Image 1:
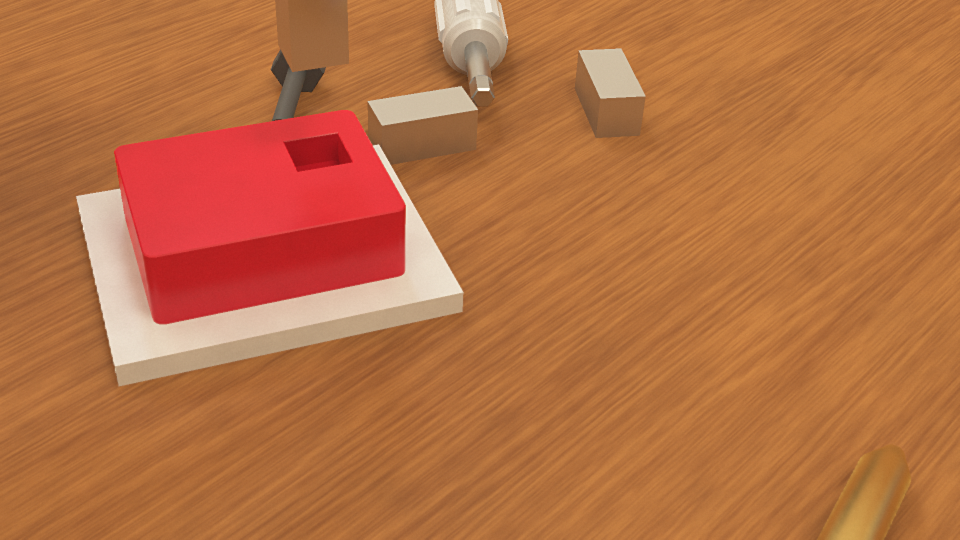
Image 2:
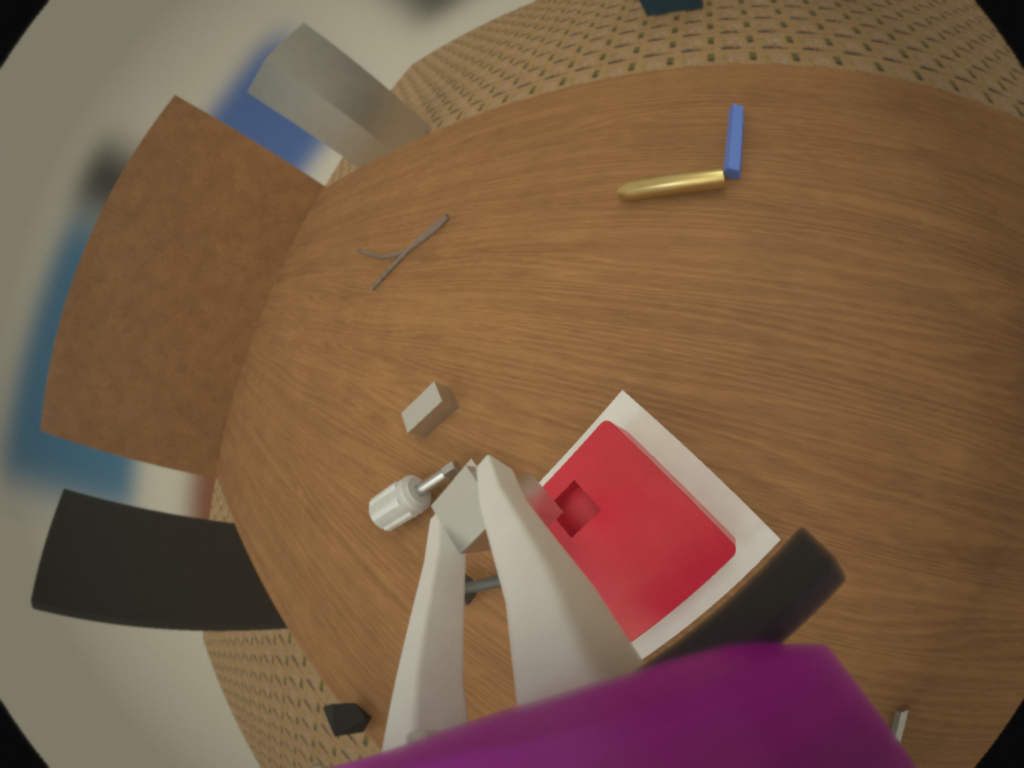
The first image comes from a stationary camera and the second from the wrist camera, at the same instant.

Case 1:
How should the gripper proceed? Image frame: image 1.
It's lined up and straight, so guide it straight in.
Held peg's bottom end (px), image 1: (313, 54)
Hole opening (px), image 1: (318, 151)
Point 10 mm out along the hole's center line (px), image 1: (316, 126)
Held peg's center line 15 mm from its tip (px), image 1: (311, 10)
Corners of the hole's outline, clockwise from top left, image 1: (283, 141), (337, 132), (353, 161), (297, 171)
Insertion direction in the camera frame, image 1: [-0.04, 0.78, 0.63]
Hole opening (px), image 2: (572, 509)
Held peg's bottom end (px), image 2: (531, 510)
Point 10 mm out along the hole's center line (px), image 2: (563, 509)
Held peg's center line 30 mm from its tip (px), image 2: (480, 510)
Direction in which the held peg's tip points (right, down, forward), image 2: [0.55, 0.27, 0.79]
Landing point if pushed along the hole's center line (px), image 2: (573, 509)
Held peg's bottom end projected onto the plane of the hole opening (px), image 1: (317, 151)
